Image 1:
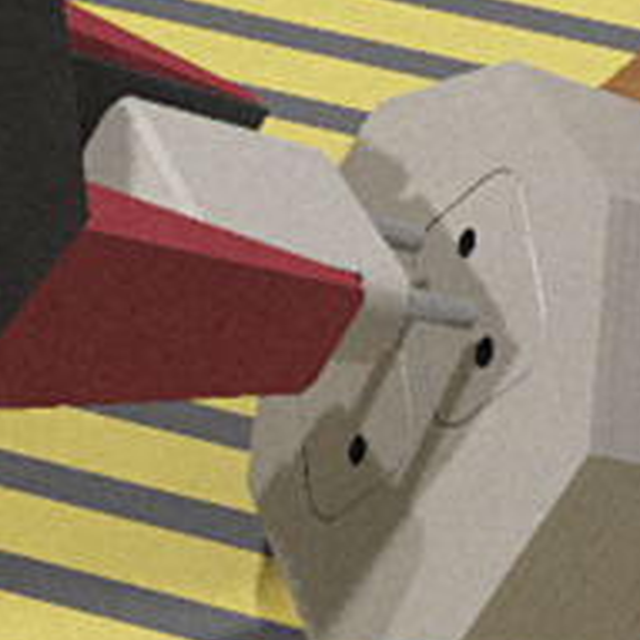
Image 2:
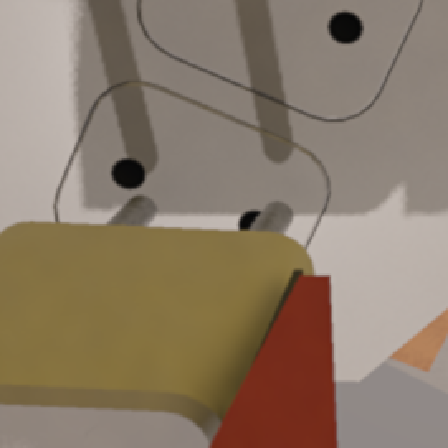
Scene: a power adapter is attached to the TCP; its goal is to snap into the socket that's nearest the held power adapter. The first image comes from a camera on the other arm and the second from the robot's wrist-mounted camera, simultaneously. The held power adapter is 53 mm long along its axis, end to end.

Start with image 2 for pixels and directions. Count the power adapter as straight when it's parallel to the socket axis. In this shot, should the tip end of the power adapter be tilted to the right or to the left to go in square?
It should be tilted to the left.
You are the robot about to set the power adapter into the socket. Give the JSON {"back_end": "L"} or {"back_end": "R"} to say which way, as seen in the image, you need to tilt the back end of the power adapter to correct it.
{"back_end": "R"}
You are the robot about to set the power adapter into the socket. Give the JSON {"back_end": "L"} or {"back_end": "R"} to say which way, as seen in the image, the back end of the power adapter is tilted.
{"back_end": "L"}
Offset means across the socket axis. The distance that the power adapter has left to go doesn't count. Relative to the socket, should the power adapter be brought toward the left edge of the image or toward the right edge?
It should be brought toward the left edge.
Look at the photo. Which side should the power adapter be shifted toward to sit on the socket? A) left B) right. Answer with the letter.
A
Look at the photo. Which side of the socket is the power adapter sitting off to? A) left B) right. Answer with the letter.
B
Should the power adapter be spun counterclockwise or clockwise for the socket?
Clockwise
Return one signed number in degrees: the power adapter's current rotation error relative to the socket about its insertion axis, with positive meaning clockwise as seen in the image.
-24
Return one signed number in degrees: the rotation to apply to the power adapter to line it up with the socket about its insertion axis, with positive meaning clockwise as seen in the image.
24
